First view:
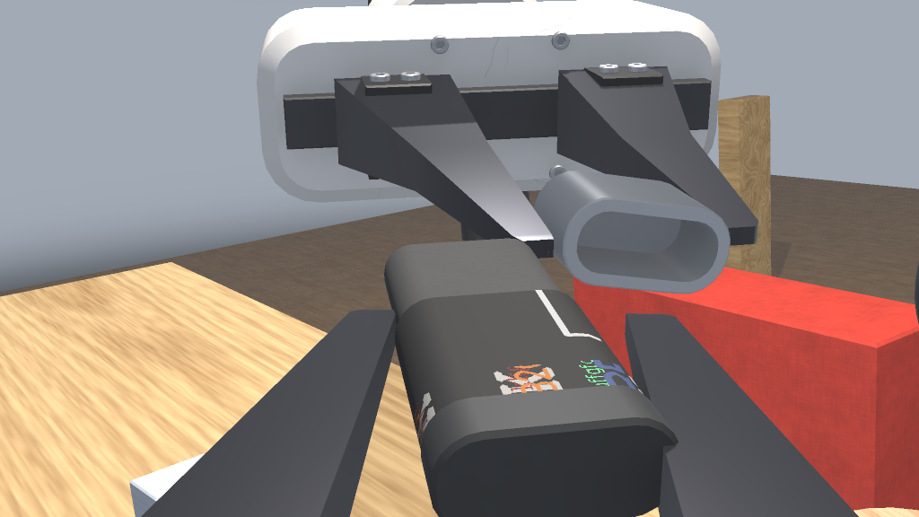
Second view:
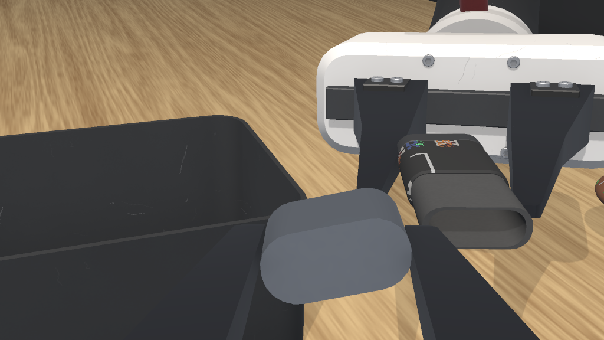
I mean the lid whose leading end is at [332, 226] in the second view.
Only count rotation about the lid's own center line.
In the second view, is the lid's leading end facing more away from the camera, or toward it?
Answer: away

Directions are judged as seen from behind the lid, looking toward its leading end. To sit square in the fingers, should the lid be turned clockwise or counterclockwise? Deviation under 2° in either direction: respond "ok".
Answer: clockwise

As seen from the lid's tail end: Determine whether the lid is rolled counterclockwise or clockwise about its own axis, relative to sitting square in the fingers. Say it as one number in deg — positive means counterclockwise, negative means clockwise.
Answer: 11
